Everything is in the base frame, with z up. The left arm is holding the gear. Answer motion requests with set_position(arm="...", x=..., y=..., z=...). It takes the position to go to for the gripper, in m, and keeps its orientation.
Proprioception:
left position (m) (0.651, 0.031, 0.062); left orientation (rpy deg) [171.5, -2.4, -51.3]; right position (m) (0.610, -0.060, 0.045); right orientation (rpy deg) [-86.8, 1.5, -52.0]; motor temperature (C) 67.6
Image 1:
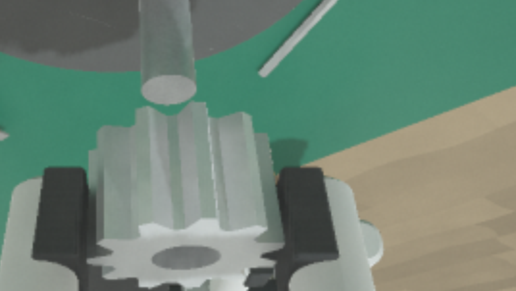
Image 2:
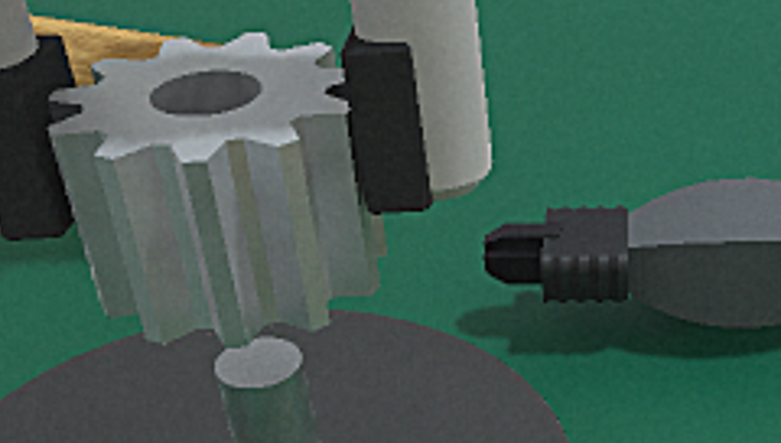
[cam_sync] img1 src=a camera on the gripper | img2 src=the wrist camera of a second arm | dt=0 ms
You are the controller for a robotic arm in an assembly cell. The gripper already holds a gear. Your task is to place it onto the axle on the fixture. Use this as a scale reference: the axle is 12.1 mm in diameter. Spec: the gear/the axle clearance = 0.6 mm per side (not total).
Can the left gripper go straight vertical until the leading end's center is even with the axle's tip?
set_position(arm="left", x=0.651, y=0.031, z=0.047)
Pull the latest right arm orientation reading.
[-86.8, 1.5, -52.0]
